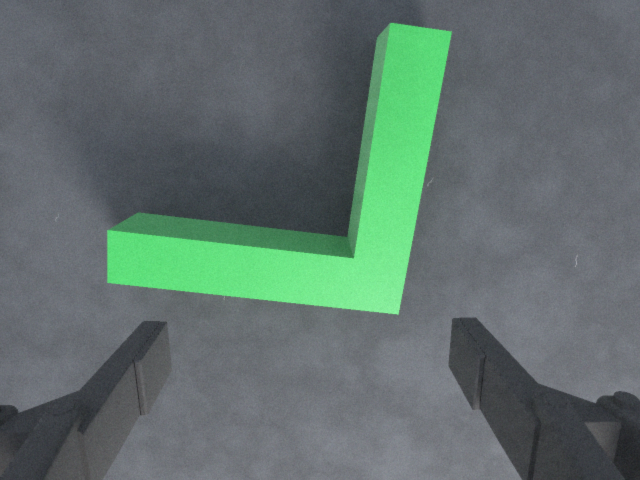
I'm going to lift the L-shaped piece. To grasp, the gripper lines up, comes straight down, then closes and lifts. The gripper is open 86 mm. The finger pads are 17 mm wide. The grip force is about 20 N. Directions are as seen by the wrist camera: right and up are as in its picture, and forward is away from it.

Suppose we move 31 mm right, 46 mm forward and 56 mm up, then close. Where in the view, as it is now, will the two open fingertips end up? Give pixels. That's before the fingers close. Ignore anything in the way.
(284, 182) and (494, 181)

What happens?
It's held firmly, and lifts cleanly.

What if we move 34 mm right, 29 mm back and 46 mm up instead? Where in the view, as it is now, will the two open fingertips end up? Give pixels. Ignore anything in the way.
(271, 183) and (620, 181)
